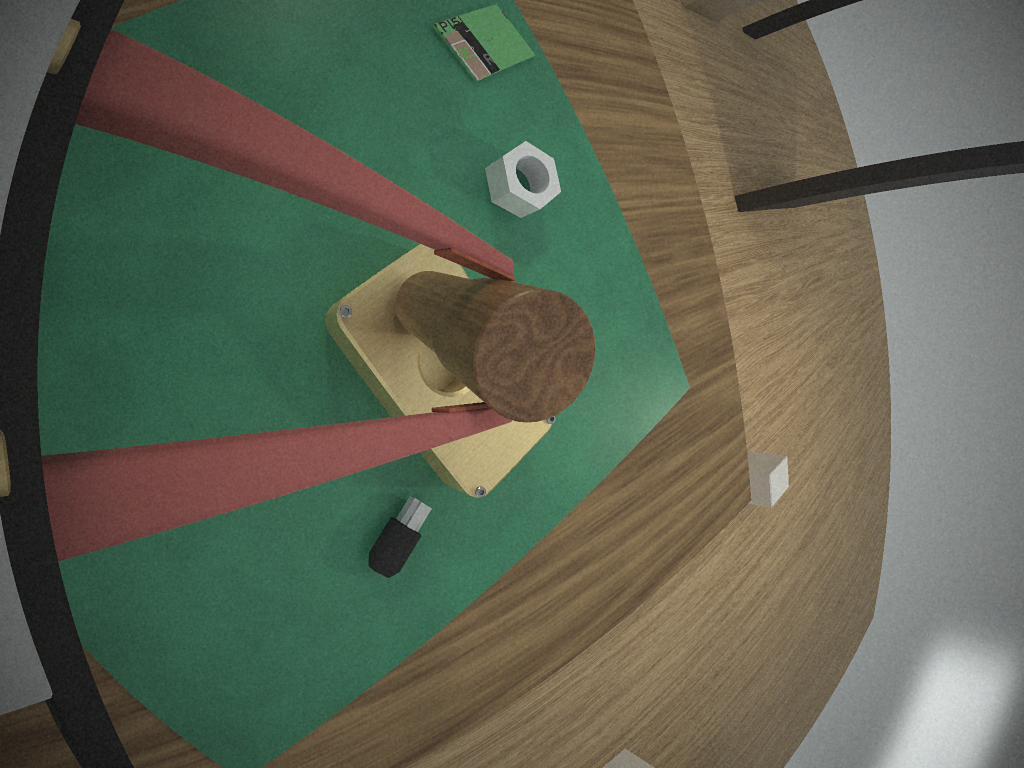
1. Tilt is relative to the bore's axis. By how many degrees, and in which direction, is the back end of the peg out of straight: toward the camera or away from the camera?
11°, toward the camera
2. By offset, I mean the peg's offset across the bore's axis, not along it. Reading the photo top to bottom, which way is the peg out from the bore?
Toward the top
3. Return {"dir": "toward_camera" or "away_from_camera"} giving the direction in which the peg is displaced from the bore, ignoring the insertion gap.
{"dir": "toward_camera"}
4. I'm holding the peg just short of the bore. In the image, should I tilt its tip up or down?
Down
